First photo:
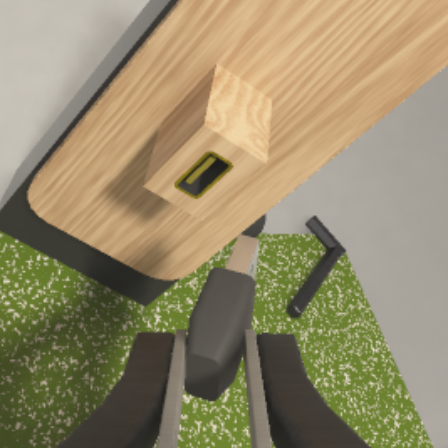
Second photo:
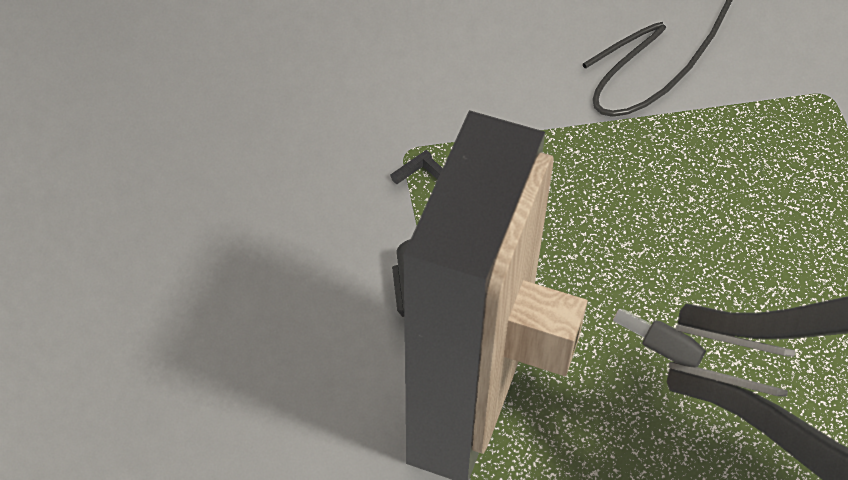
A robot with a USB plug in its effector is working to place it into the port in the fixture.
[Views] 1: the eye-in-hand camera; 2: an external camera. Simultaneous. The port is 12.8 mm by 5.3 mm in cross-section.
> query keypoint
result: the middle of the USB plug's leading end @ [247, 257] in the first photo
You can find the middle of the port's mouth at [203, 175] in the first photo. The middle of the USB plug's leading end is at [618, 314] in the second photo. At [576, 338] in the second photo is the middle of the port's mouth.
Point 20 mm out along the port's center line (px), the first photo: [188, 250]
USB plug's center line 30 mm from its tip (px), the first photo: [202, 376]
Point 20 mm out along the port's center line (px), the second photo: [636, 357]
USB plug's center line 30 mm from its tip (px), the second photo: [700, 358]
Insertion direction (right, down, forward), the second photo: [-0.94, -0.29, 0.19]
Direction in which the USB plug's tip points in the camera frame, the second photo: [-0.83, -0.45, 0.31]
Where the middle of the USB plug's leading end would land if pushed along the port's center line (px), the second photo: [588, 305]
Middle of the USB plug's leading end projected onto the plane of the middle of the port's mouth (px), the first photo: [251, 220]
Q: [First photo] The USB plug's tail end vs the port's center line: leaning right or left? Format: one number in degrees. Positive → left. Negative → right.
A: 11
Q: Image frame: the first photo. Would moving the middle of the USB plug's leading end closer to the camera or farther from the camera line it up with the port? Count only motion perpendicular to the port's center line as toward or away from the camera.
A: Closer
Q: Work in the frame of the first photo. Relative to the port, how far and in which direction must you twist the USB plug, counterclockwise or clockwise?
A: Twist it 35° clockwise.
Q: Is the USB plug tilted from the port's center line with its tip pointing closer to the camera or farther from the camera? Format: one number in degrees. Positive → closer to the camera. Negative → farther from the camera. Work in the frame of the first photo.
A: -7
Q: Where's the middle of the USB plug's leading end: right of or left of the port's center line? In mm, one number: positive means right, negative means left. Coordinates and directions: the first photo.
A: 11.7
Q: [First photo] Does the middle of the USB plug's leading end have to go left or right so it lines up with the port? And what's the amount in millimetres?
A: Left, 11.7 mm
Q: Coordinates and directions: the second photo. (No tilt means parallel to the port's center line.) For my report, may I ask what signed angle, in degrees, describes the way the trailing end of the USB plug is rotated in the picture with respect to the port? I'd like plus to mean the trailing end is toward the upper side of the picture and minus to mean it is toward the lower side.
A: -11°
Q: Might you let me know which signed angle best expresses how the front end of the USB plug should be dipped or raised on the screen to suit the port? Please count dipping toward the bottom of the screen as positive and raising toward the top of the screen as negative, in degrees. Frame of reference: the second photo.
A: +11°
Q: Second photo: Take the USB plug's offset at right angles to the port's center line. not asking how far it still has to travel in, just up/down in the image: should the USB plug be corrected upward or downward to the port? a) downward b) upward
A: a
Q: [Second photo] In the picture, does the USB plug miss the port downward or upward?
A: It misses upward in the picture.
